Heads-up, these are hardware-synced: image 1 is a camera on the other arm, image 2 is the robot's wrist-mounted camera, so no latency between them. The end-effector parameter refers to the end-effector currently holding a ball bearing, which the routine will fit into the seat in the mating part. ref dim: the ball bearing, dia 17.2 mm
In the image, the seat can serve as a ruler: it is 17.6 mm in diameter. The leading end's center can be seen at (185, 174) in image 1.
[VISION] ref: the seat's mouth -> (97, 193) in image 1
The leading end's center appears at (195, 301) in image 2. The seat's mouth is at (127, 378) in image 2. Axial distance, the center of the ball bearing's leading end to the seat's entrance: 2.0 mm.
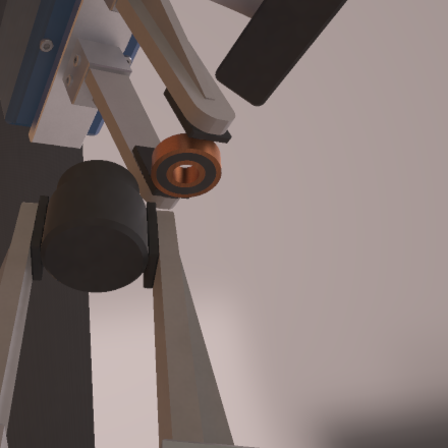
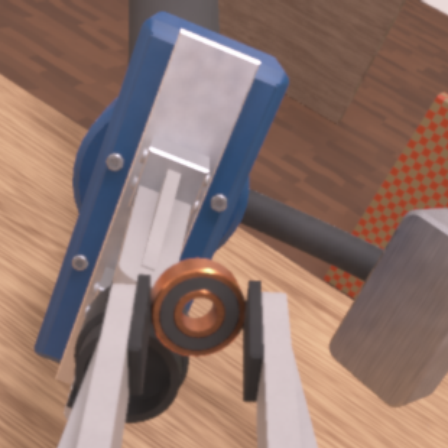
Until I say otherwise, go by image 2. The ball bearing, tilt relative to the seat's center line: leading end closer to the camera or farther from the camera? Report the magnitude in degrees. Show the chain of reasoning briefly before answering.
Leading end at (195, 301)
10 mm back along its center line: (202, 324)
If it were straight, that would be at (194, 324)
The difference has a component of 1.2 px closer to the camera
At about 5.21 px/mm, that's 1.2 / 5.21 = 0.2 mm
Its back end leans asin(0.2 / 10) = 1° that way, so its leading end points farther from the camera
Final answer: Farther, 1 degree

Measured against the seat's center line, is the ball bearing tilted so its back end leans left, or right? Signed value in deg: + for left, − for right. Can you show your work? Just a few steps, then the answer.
Leading end at (195, 301)
10 mm back along its center line: (202, 324)
If it were straight, that would be at (194, 324)
The difference has a component of 8.2 px right
At about 5.75 px/mm, that's 8.2 / 5.75 = 1.4 mm
Its back end leans asin(1.4 / 10) = 8° that way, so its leading end points left
Final answer: -8

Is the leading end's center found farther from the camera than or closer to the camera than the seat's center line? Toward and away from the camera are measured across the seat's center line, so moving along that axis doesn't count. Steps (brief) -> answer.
Image 2: leading end at (195, 301), seat at (127, 378)
Image 1: leading end at (185, 174), seat at (97, 193)
Let g be the gap along the axis, d the offset away from image 2's camera, and s the offset to the right in image 2
s ≈ 10.8 mm
In image 2 it looks -16.6 mm out along the axis: 0.5 g + 0.86 d - 0.06 s = -16.6
In image 1 it looks 21.6 mm across the axis (right is positive): -0.98 d + 0.22 s = 21.6
Solving: g = 1.8 mm, d = -19.6 mm
Final answer: Closer

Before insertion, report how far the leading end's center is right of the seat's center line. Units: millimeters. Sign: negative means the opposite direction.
+10.8
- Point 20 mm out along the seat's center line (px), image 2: (114, 433)
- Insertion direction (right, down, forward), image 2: [0.08, -0.45, 0.89]
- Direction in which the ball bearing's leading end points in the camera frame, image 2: [-0.06, -0.45, 0.89]
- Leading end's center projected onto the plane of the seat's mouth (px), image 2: (195, 297)
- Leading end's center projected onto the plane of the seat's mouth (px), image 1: (186, 179)

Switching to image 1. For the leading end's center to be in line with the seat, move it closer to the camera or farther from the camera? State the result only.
Farther

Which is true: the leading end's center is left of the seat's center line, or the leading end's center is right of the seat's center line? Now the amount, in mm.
Right, 22.2 mm
